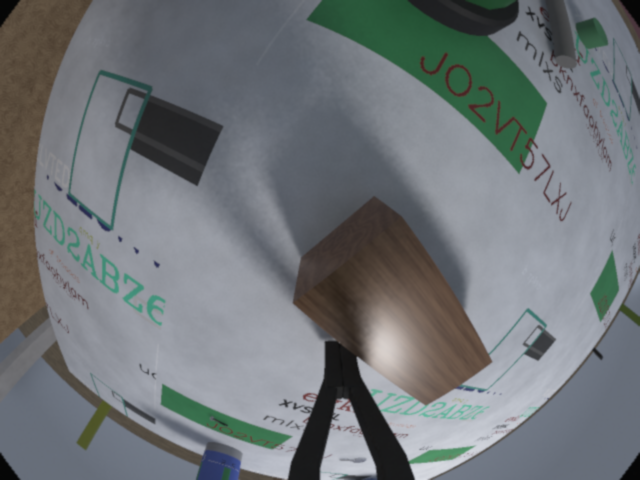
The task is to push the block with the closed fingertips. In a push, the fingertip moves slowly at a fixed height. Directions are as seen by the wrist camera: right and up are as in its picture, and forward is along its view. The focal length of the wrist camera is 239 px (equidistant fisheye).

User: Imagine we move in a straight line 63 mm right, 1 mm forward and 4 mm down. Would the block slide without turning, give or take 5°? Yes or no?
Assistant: No

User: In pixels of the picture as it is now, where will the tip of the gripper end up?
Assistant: (426, 345)

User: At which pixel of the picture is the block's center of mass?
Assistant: (409, 318)

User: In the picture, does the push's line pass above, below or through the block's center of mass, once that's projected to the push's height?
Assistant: Below it
